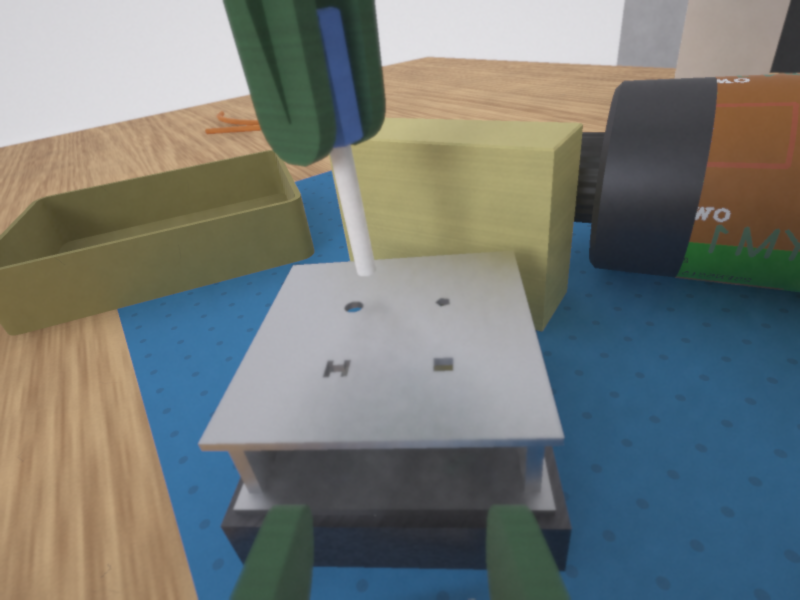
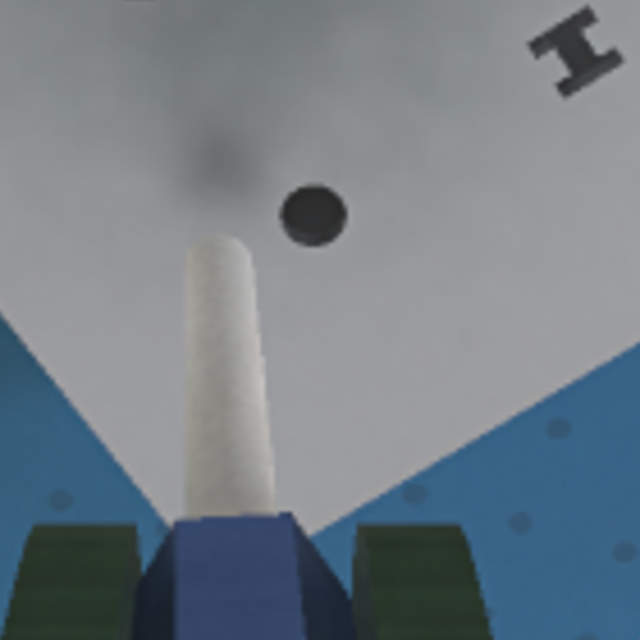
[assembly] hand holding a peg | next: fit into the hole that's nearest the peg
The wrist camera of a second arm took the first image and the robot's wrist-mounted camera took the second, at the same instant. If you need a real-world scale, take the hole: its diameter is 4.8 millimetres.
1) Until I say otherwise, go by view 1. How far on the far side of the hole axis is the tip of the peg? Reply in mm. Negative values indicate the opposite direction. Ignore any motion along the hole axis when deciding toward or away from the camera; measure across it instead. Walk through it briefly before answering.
View 1: leading end at x=366, y=271, hole at x=353, y=306
View 2: leading end at x=218, y=265, hole at x=313, y=216
Let g be the gap along the axis, d the offset away from view 1's camera, and s the offset to the right in view 1
s ≈ 4.7 mm
In view 1 it looks 7.9 mm out along the axis: 0.84 g + 0.55 d - 0.01 s = 7.9
In view 2 it looks -6.7 mm across the axis (right is positive): -0.74 d - 0.68 s = -6.7
Solving: g = 6.4 mm, d = 4.7 mm
Answer: 4.7

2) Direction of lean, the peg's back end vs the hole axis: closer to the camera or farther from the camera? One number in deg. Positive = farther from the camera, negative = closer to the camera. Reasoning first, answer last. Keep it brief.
If it were straight, the peg would be seen about 61° from end-on
It's seen about 59° from end-on
Its back end leans 61 - 59 = 2° closer to the camera, so its leading end points farther from the camera
Answer: -2
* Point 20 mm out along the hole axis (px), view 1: x=338, y=231
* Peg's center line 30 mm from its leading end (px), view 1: x=340, y=148
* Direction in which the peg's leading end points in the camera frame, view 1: [0.14, 0.80, 0.58]
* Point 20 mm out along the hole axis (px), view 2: x=328, y=372
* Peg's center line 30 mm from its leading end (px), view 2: x=235, y=572
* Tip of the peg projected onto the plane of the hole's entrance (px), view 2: x=219, y=221
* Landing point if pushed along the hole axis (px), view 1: x=370, y=293

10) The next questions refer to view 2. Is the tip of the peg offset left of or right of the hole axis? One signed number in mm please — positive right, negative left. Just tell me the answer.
-6.7

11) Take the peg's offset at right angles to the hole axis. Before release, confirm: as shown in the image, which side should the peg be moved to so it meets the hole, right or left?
Right

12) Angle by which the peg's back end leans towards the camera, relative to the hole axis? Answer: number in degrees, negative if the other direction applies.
0

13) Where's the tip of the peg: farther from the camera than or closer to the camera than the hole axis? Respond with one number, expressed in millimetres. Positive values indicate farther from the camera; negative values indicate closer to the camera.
0.2
